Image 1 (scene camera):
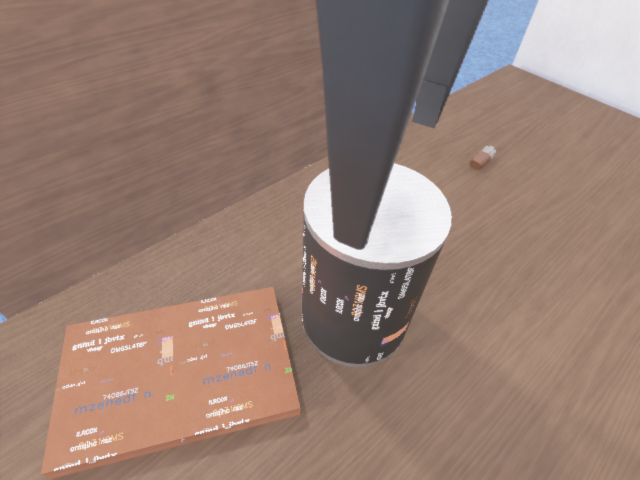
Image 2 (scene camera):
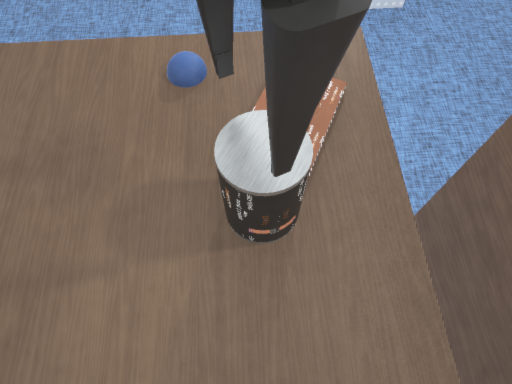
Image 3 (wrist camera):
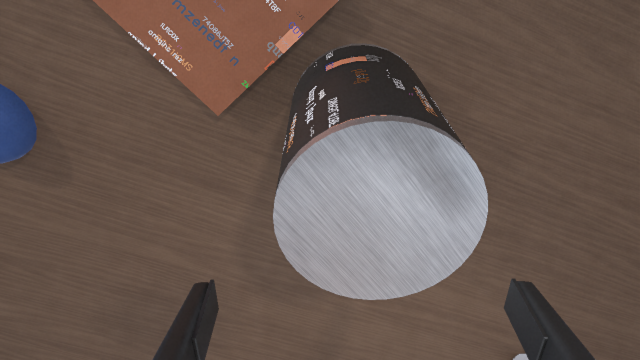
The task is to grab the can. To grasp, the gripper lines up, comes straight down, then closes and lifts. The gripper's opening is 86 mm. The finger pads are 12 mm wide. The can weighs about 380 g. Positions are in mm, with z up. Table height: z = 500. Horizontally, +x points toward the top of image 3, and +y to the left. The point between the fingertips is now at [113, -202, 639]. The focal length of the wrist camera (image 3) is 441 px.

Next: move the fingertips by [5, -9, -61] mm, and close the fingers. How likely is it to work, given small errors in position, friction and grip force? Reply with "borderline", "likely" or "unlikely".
likely

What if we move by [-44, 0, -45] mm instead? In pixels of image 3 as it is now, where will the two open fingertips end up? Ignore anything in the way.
[249, 295] and [447, 295]

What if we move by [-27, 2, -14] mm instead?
[227, 322] and [471, 321]

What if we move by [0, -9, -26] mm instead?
[257, 240] and [504, 239]

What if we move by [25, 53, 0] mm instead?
[9, 223] and [328, 222]

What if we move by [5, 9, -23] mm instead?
[201, 232] and [456, 231]

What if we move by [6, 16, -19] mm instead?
[178, 239] and [442, 238]
